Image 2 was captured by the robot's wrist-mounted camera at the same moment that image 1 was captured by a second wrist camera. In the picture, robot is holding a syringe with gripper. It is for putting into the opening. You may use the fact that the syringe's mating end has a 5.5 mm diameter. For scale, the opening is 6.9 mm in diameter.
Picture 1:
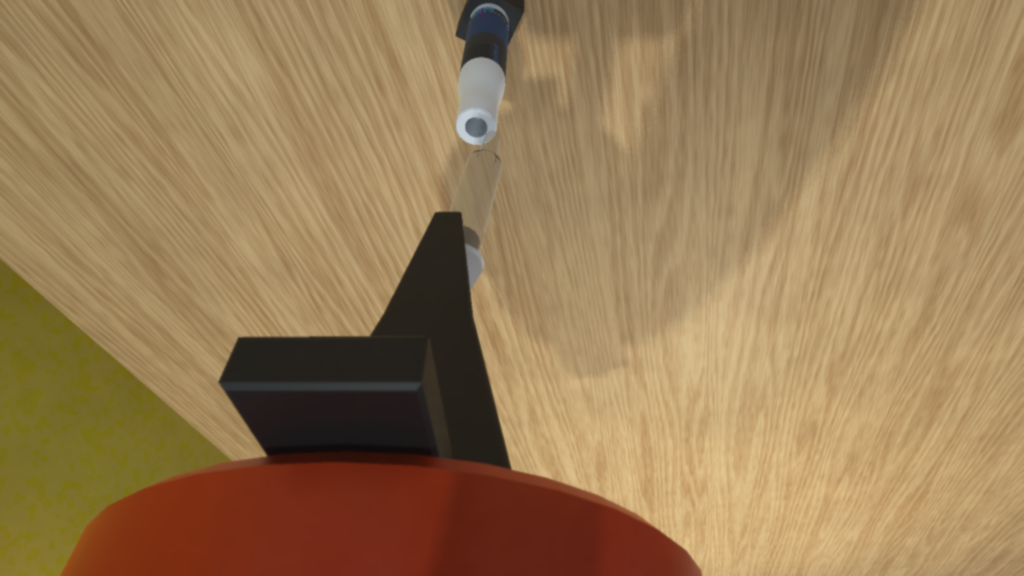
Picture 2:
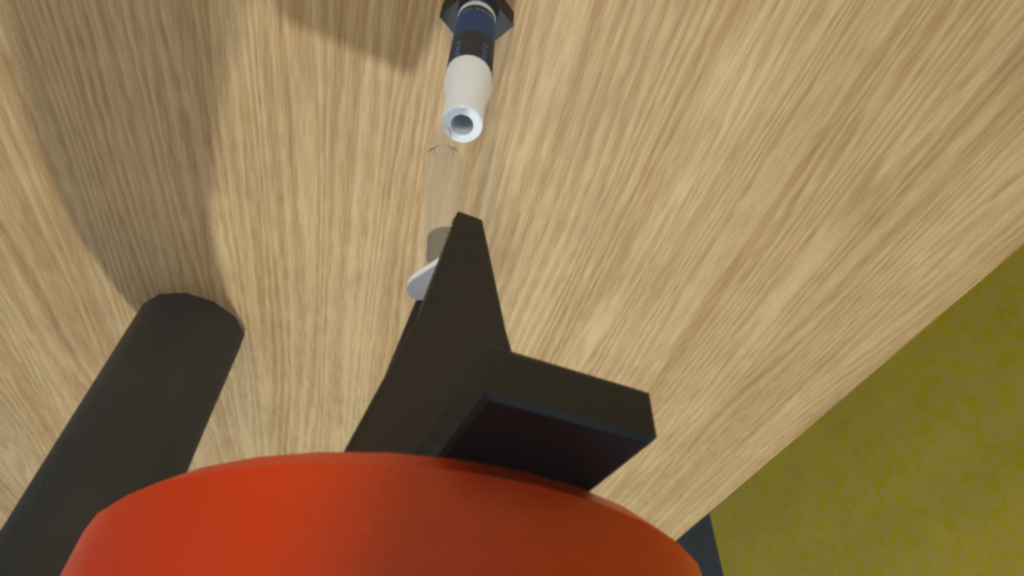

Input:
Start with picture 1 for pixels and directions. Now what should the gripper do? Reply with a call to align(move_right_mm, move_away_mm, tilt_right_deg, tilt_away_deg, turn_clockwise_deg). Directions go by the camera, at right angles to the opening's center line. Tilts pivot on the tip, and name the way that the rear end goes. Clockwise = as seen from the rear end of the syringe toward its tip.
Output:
align(-5.2, 1.1, 7, -1, 0)
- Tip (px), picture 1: (492, 137)
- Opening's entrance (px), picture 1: (476, 127)
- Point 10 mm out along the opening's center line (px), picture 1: (473, 145)
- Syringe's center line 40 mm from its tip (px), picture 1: (466, 223)
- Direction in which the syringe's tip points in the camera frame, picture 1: [0.14, -0.71, 0.69]
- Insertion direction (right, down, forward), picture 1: [0.02, -0.72, 0.70]
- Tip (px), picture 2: (443, 130)
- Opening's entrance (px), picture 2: (462, 125)
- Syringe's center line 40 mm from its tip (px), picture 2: (445, 223)
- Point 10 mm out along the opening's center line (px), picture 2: (459, 143)
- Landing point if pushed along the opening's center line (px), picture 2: (445, 119)
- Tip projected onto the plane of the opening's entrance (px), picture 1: (493, 126)

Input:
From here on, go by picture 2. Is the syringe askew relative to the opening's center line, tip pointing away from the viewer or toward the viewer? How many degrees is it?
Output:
Toward, 2°

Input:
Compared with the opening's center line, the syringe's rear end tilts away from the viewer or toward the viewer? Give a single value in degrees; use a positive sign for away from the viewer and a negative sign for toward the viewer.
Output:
+2
